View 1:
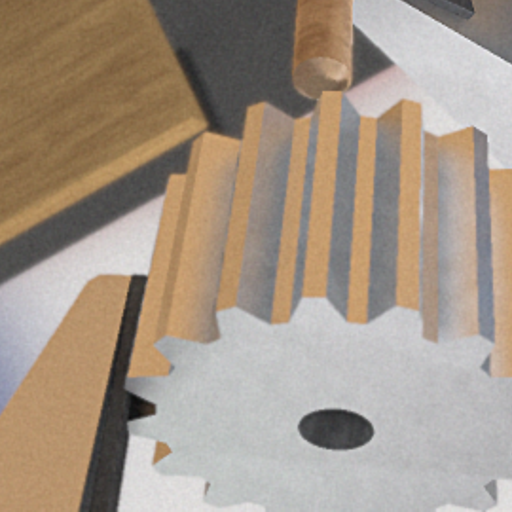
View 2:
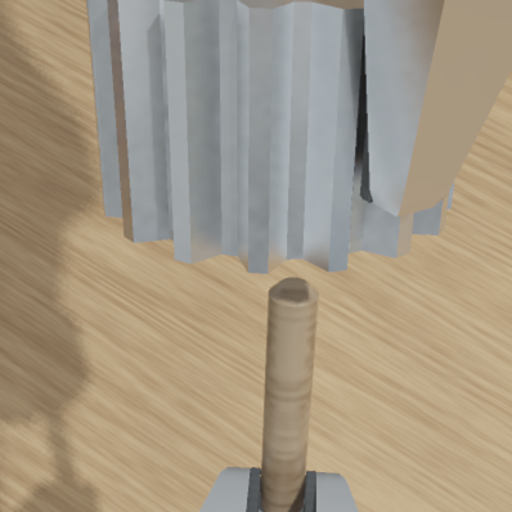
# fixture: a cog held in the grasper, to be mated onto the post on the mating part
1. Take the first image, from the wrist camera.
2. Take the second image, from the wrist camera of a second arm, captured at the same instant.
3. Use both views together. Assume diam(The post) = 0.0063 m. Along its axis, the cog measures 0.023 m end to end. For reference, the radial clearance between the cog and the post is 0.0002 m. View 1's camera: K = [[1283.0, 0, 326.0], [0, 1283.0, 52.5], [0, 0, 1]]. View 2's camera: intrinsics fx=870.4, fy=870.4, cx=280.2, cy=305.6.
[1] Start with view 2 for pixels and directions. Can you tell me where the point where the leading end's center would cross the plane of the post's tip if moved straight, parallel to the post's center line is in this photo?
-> (272, 307)

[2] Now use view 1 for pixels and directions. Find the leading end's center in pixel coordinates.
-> (349, 225)

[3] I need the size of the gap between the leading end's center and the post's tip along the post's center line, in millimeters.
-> 14.1

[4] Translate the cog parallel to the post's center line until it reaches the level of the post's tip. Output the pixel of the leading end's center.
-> (352, 124)

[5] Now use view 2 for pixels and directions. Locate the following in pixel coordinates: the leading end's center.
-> (277, 196)

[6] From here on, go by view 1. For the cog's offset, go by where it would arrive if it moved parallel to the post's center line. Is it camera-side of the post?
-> No.

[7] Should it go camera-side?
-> Yes.

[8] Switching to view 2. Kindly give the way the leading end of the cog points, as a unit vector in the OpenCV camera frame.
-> [-0.02, 0.87, 0.49]

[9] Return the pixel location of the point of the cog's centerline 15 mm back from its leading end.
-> (280, 56)

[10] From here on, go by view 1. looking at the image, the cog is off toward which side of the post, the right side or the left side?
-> the right side

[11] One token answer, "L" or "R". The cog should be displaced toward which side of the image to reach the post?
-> L

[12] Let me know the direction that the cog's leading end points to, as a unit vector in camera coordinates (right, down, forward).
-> [0.07, -0.67, 0.74]

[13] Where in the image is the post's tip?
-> (321, 87)

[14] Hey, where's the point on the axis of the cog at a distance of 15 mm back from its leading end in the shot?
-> (341, 352)

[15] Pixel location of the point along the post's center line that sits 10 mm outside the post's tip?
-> (317, 157)

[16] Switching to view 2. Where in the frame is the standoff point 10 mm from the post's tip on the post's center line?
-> (298, 209)

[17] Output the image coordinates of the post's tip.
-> (294, 284)

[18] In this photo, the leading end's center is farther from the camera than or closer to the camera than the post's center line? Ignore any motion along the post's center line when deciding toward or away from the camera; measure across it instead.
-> closer

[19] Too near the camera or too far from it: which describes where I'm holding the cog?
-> Too near the camera.
